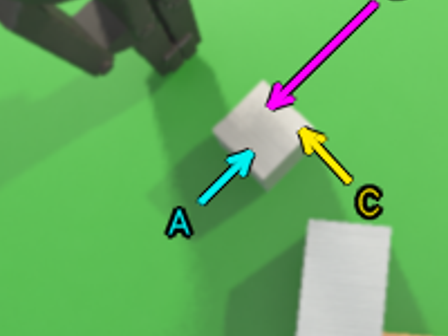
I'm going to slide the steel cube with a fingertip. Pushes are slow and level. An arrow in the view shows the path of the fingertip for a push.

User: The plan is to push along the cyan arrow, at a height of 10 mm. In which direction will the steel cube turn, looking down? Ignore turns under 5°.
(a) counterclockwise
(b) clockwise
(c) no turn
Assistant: c
